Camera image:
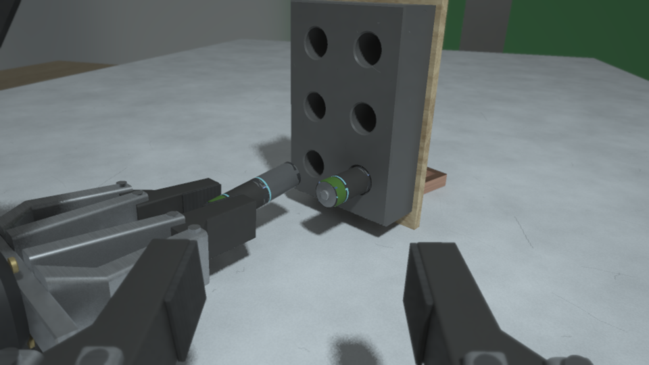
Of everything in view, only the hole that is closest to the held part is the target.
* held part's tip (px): [291, 173]
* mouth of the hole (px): [313, 163]
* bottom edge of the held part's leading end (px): [297, 185]
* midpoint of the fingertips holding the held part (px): [231, 206]
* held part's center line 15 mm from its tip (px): [270, 184]
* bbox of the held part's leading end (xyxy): [282, 161, 301, 185]
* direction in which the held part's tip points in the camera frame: [0.67, -0.40, 0.63]
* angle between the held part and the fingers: 11 deg
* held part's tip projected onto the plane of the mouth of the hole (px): [316, 164]

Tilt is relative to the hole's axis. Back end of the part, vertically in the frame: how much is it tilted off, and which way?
7°, down

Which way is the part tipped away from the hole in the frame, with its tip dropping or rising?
rising

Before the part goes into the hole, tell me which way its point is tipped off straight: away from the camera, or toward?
Toward

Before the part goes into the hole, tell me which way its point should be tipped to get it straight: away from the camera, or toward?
Away

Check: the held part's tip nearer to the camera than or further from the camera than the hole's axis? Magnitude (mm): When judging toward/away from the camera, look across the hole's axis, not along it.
2 mm nearer

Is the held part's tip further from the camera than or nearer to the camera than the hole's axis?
nearer

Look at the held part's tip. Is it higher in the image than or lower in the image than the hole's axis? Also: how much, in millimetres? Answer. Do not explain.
1 mm lower

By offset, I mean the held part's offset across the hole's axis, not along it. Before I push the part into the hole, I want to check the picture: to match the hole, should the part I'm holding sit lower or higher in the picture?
higher
